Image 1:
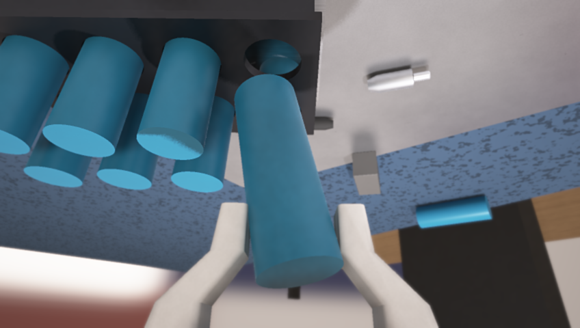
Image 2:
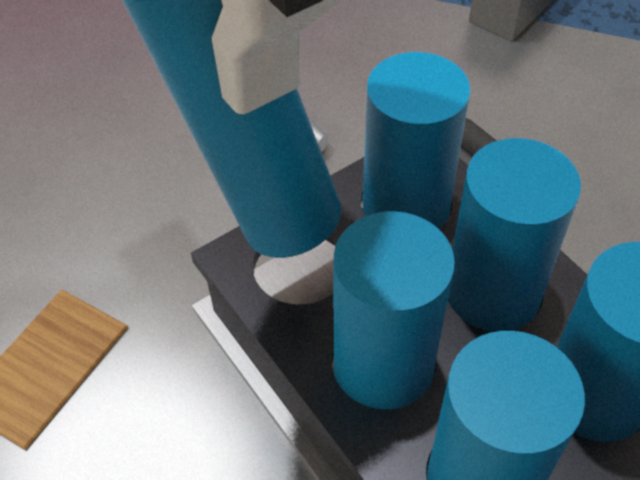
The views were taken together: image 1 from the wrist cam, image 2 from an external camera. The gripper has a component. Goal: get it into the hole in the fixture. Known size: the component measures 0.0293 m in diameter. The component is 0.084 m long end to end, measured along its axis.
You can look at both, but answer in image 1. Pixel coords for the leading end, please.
(265, 99)
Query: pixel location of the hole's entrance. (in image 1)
(272, 62)
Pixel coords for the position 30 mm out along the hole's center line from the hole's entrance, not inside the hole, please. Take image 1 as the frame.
(267, 108)
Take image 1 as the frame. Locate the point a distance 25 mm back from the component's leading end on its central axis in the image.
(272, 138)
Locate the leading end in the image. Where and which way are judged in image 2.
(292, 218)
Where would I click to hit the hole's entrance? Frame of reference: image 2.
(300, 263)
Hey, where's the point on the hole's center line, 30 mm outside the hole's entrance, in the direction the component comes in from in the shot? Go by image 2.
(297, 203)
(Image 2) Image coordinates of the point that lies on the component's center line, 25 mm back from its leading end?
(265, 156)
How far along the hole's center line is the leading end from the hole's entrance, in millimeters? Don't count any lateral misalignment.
26 mm
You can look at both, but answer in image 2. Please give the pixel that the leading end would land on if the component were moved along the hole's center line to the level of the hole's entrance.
(296, 270)
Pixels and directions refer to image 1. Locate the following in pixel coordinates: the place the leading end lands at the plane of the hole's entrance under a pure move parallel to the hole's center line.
(269, 58)
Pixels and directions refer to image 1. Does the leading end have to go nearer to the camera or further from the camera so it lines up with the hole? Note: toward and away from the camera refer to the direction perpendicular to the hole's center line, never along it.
Further
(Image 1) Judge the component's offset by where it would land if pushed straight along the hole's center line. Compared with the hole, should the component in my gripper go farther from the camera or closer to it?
It should go farther from the camera.
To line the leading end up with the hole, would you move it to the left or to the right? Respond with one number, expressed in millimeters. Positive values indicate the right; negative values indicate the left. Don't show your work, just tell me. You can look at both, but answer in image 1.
2
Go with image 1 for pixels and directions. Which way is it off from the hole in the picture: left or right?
Left
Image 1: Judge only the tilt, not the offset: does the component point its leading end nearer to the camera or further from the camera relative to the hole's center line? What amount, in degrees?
11 deg further
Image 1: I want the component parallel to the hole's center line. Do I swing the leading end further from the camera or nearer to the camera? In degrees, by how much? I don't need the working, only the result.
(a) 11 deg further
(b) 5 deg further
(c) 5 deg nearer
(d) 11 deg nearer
d
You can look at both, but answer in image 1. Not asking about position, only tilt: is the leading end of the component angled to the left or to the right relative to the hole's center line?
Left
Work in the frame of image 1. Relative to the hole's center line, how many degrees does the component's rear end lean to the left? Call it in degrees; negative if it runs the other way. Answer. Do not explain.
-12
